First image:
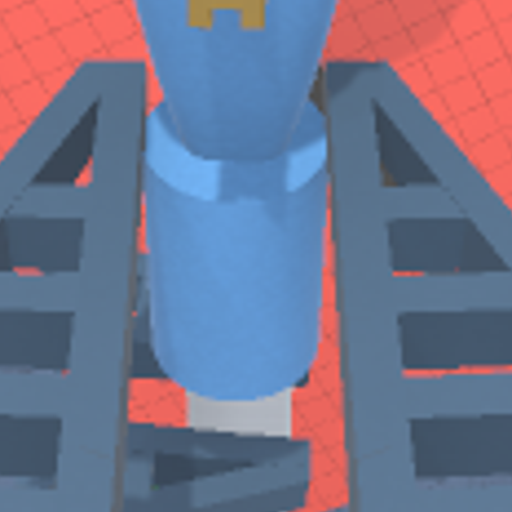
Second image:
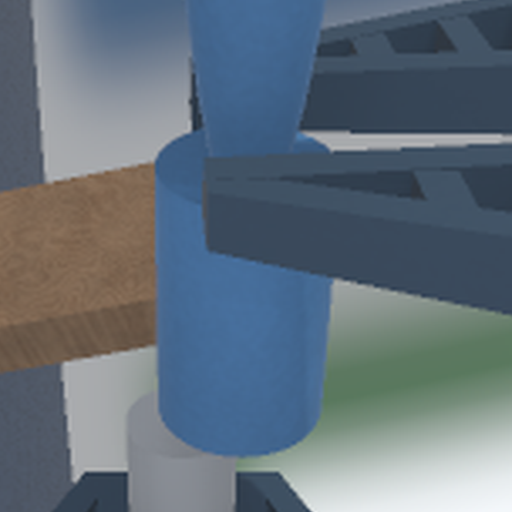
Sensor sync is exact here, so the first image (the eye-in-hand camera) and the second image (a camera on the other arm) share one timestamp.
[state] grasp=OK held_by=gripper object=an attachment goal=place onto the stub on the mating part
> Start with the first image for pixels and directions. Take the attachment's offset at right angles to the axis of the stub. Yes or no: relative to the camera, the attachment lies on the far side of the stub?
No
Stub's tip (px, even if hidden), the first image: [239, 310]
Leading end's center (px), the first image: [235, 339]
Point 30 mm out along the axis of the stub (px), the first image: [240, 59]
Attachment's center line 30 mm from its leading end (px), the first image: [235, 82]
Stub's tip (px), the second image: [181, 420]
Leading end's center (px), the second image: [239, 405]
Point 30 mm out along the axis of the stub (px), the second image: [181, 123]
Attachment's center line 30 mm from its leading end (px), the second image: [249, 100]
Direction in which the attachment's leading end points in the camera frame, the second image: [0.00, 0.89, 0.46]
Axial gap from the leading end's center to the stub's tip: 2 mm
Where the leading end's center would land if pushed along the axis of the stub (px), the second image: [239, 421]
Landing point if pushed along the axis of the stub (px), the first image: [235, 353]
